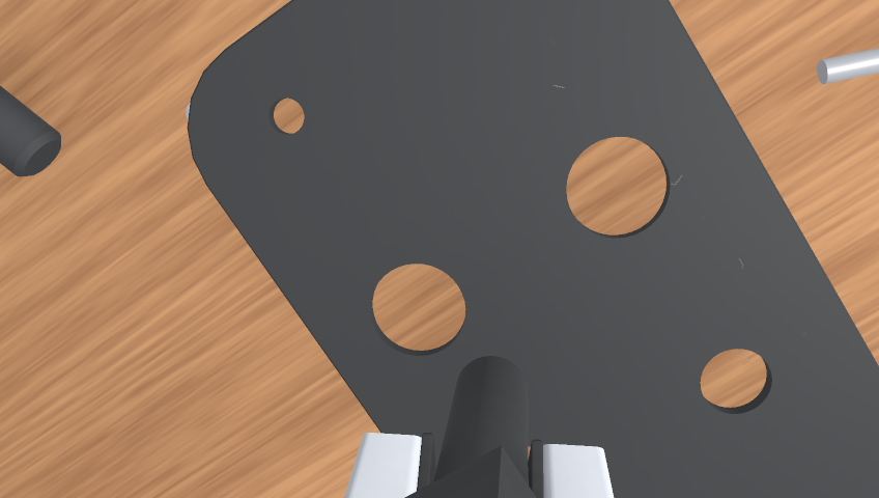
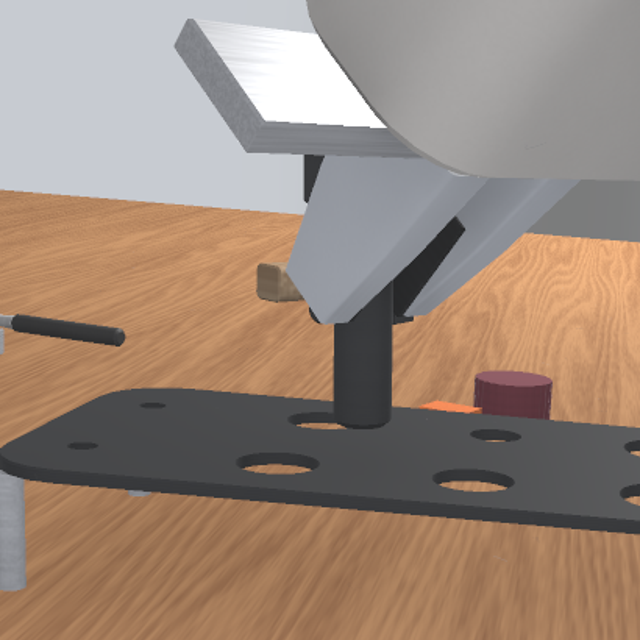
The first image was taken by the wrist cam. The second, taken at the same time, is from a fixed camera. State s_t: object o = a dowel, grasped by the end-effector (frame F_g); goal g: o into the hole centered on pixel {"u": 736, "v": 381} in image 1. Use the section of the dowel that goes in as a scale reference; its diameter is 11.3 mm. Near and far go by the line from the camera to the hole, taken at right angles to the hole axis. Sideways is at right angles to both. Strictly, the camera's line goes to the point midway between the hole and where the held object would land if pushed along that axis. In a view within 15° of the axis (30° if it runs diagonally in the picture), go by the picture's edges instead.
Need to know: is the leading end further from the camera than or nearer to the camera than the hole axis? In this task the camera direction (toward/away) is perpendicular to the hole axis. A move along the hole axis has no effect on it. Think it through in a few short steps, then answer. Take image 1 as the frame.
Image 1: leading end at [492, 386], hole at [736, 381]
Image 2: leading end at [362, 423], hole at [495, 435]
Let g be the gap along the axis, d the offset away from image 1's camera, and s the offset to the right in image 1
s ≈ -36.8 mm
In image 1 it looks -20.1 mm out along the axis: 0.47 g + 0.84 d + 0.26 s = -20.1
In image 2 it looks 0.6 mm out along the axis: 0.97 g - 0.06 d + 0.23 s = 0.6
Solving: g = 8.3 mm, d = -17.2 mm
So: Nearer
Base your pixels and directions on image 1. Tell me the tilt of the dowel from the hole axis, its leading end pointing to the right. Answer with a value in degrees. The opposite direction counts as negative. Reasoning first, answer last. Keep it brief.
Leading end at [492, 386]
30 mm back along its center line: [480, 486]
If it were straight, that would be at [490, 487]
The difference has a component of 8.2 px to the left
At about 8.21 px/mm, that's 8.2 / 8.21 = 1.0 mm
Its rear end leans asin(1.0 / 30) = 2° that way, so its leading end points to the right
So: 2
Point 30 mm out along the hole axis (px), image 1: [812, 475]
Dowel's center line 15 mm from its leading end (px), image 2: [363, 349]
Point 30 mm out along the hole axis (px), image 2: [504, 301]
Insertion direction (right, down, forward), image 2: [-0.08, 0.97, 0.24]
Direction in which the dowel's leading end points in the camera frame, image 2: [-0.06, 0.96, 0.26]
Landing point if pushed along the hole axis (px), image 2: [360, 463]
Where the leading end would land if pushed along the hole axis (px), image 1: [492, 367]
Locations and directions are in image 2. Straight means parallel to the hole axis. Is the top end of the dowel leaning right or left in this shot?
Left.
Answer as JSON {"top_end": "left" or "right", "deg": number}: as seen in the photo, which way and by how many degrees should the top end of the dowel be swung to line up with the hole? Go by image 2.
{"top_end": "right", "deg": 2}
